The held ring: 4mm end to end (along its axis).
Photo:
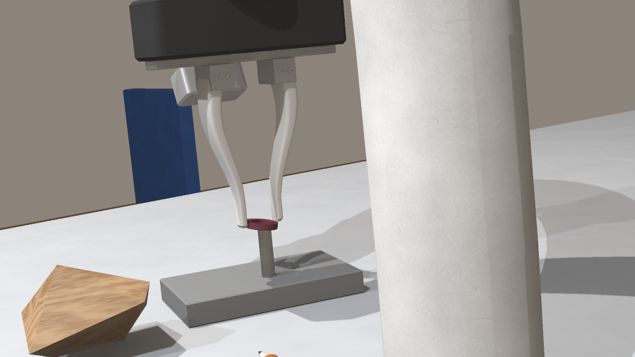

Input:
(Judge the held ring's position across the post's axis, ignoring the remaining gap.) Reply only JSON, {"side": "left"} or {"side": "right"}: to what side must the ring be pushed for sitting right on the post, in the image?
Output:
{"side": "right"}

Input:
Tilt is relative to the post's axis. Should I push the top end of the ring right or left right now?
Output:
Left

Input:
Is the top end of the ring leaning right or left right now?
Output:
Right
